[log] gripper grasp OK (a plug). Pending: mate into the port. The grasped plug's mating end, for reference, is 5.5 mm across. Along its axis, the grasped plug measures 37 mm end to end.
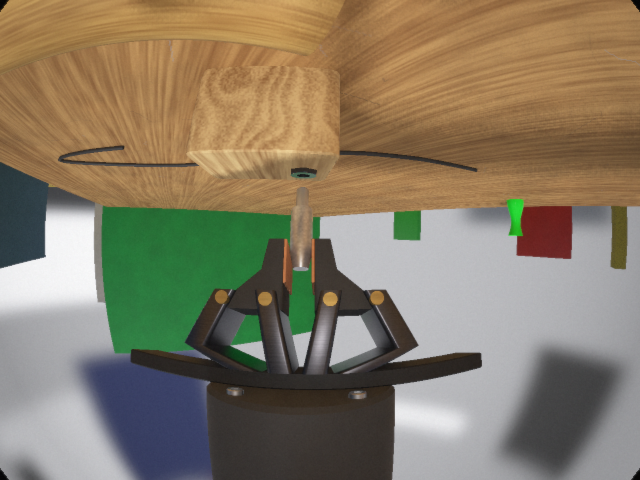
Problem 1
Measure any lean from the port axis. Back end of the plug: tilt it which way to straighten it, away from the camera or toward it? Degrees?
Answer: Away from the camera, 25°
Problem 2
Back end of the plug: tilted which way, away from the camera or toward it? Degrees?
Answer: Toward the camera, 25°
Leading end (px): (302, 189)
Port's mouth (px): (303, 175)
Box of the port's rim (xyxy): [296, 174, 310, 177]
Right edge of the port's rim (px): (310, 175)
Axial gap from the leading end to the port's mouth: 6 mm
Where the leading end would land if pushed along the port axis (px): (303, 175)
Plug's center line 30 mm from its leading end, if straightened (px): (300, 256)
